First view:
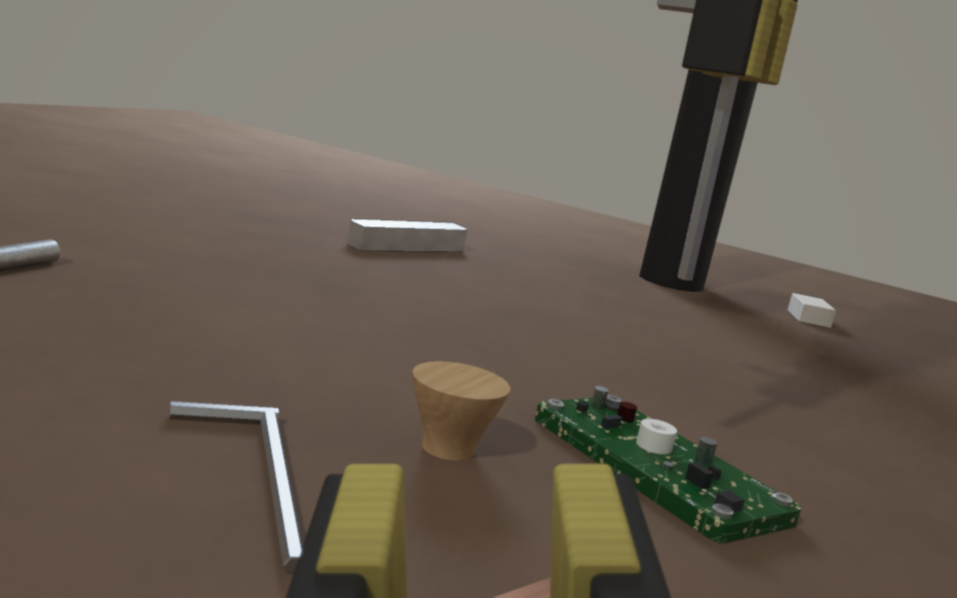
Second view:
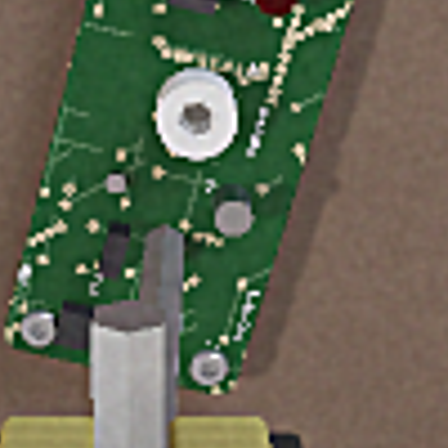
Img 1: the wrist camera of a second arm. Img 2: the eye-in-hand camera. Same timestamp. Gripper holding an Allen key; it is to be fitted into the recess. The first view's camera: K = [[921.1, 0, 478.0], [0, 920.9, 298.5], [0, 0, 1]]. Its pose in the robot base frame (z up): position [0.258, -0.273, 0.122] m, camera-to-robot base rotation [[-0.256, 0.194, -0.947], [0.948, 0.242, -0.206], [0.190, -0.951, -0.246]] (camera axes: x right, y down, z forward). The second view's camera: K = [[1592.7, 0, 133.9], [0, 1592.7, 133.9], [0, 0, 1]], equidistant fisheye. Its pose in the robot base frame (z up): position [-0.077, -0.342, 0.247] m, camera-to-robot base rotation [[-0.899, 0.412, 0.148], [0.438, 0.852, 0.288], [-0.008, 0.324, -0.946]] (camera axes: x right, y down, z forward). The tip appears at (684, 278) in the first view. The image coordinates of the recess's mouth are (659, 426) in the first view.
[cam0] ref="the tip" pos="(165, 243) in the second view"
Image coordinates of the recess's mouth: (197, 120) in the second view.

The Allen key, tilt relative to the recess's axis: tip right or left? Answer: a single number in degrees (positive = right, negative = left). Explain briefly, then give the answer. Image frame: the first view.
Tip at (684, 278)
50 mm back along its center line: (719, 126)
If it were straight, that would be at (723, 126)
The difference has a component of 4.1 px left
At about 3.27 px/mm, that's 4.1 / 3.27 = 1.3 mm
Its rear end leans asin(1.3 / 50) = 1° that way, so its tip points right
Final answer: +1
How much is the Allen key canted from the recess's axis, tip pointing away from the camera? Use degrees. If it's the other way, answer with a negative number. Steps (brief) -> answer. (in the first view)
If it were straight, the Allen key would be seen about 80° from end-on
It's seen about 78° from end-on
Its rear end leans 80 - 78 = 2° toward the camera, so its tip points away from the camera
Final answer: +2
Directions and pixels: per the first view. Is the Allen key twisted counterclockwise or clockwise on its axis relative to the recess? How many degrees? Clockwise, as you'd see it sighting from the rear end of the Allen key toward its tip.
Hard to tell from this view: probably between 8° counterclockwise and 37° counterclockwise. A closer look or another angle would help.
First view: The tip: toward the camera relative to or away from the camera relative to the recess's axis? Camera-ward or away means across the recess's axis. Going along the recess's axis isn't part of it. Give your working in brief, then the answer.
The first view: tip at (684, 278), recess at (659, 426)
The second view: tip at (165, 243), recess at (197, 120)
Let g be the gap along the axis, d the offset away from the first view's camera, and s the offset to the right in the first view
s ≈ -3.9 mm
In the first view it looks 48.6 mm out along the axis: 0.94 g + 0.33 d = 48.6
In the second view it looks -5.3 mm across the axis (right is positive): 0.94 d + 0.34 s = -5.3
Solving: g = 53.2 mm, d = -4.2 mm
Final answer: Toward
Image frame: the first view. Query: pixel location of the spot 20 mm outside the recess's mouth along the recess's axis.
(673, 372)
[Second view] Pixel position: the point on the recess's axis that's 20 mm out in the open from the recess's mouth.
(201, 165)
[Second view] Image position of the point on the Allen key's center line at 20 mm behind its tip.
(159, 312)
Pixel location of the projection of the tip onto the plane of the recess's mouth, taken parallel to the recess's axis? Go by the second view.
(161, 110)
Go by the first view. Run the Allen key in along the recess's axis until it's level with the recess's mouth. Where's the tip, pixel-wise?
(646, 427)
